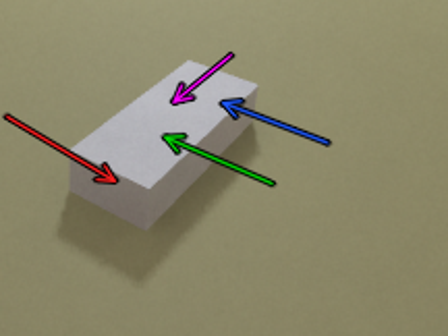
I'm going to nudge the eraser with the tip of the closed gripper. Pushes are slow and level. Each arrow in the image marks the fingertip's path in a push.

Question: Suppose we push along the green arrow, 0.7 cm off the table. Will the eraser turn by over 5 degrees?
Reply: Yes.
